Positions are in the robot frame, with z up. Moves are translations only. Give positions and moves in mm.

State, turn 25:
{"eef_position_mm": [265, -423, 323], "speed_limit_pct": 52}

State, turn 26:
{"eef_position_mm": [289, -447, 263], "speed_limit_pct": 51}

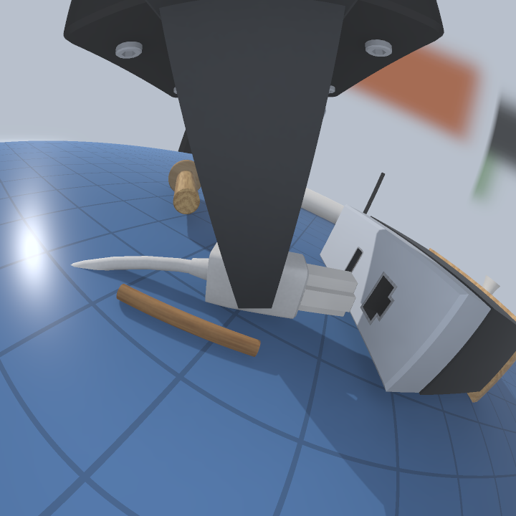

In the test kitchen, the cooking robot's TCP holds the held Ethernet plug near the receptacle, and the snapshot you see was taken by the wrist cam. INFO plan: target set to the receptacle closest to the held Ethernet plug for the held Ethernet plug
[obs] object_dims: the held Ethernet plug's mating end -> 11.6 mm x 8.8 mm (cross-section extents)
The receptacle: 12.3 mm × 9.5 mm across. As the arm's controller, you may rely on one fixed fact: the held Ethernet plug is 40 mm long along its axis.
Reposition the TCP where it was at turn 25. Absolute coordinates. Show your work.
Now at [289, -447, 263]
Move by [-24, 24, 60]
x: 289 - 24 = 265
y: -447 + 24 = -423
z: 263 + 60 = 323
Answer: [265, -423, 323]
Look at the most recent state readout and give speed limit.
51%
